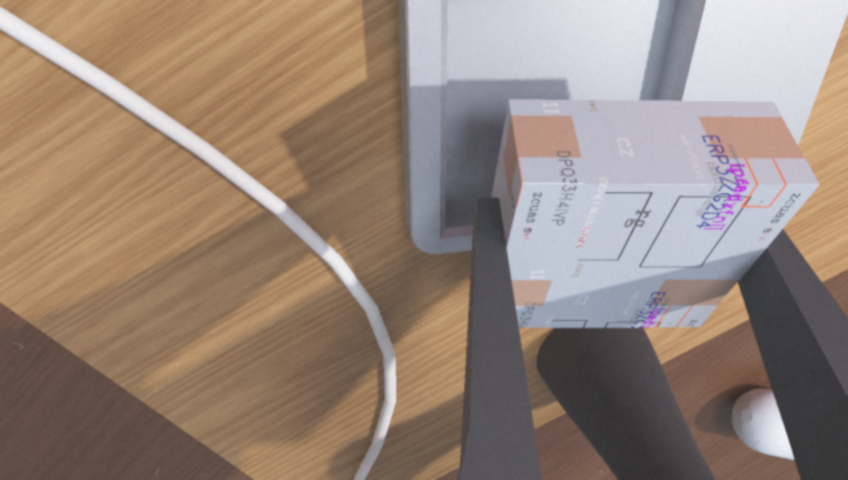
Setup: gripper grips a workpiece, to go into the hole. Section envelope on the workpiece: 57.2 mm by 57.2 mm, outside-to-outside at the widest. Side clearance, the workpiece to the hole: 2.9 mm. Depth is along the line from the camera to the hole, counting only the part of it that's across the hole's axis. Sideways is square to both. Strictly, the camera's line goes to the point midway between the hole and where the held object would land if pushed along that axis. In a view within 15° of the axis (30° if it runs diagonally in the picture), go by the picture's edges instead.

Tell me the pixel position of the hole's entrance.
[564, 119]

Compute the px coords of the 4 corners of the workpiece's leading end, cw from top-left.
[508, 99], [773, 101], [675, 254], [481, 254]

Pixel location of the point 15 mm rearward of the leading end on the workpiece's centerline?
[618, 236]

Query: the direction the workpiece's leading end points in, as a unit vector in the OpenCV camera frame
[-0.02, -0.80, 0.59]

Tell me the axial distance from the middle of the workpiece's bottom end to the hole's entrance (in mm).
18.1

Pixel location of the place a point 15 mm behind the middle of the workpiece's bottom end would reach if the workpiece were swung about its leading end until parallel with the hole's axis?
[634, 220]

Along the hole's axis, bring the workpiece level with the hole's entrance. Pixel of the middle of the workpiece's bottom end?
[577, 157]

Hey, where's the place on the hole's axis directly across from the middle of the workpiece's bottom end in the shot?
[592, 148]

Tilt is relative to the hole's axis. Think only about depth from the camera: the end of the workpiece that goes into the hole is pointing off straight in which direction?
Toward the camera

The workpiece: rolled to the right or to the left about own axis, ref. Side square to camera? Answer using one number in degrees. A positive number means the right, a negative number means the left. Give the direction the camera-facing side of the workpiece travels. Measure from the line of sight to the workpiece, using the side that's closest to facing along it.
24

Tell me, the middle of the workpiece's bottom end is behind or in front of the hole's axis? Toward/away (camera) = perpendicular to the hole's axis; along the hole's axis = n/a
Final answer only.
Behind

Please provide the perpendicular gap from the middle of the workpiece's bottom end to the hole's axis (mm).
12.9
